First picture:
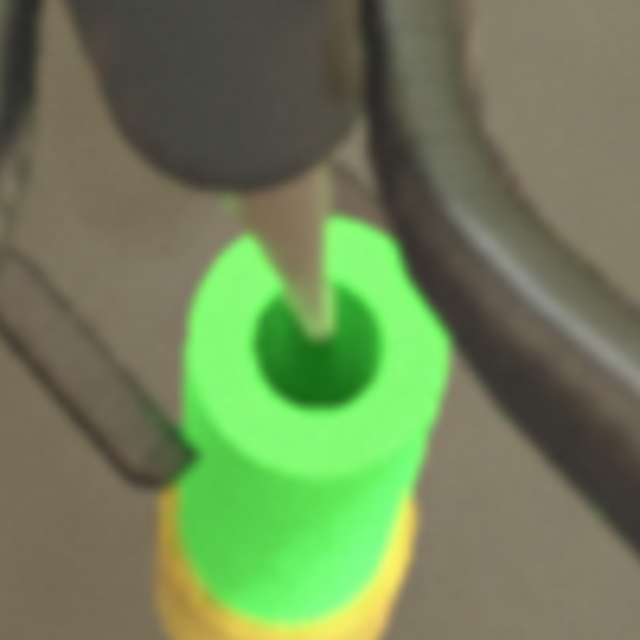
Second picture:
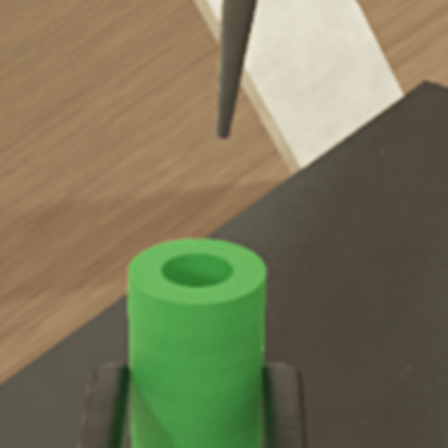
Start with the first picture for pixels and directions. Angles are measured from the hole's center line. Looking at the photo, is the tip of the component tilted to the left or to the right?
To the right.

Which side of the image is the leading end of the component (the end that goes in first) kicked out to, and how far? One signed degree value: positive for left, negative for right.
-8°

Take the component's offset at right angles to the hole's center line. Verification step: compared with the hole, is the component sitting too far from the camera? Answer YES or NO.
NO

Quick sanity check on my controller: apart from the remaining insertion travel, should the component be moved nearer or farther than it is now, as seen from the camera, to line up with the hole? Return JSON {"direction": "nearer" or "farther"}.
{"direction": "farther"}

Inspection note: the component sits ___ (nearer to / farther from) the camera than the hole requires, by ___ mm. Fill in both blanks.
Nearer to, 4 mm
